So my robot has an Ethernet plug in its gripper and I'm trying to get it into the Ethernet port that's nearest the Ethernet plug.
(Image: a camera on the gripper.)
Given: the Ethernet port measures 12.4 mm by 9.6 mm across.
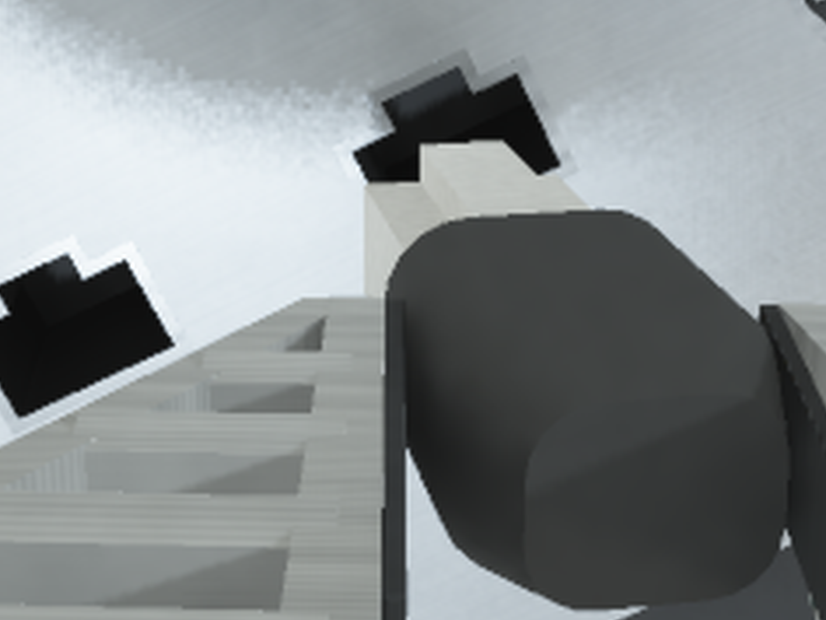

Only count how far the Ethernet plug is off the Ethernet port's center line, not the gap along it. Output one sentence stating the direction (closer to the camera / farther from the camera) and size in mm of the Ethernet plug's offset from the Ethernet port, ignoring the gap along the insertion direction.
The Ethernet plug is 0.9 mm closer to the camera.

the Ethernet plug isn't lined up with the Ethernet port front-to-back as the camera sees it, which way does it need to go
back, away from the camera

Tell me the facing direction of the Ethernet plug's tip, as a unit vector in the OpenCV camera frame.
[-0.17, -0.21, 0.96]

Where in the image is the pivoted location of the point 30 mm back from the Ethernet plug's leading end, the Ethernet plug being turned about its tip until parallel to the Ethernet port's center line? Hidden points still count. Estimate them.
(533, 501)

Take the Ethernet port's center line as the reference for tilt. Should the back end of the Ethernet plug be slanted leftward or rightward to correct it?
It should be slanted leftward.

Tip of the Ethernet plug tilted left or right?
Left

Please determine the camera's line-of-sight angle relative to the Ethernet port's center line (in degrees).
20.3 degrees

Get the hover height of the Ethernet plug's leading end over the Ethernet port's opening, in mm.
14.4 mm

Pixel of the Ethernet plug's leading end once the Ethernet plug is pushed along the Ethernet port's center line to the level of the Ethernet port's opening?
(437, 151)

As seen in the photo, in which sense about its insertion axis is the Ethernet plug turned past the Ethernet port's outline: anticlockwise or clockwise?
clockwise

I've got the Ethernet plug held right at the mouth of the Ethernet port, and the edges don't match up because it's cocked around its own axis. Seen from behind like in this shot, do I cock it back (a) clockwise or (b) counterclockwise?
b

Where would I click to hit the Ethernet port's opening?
(456, 158)

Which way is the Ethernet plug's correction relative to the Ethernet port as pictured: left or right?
Right

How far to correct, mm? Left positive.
-1.1 mm

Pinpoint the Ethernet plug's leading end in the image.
(459, 231)
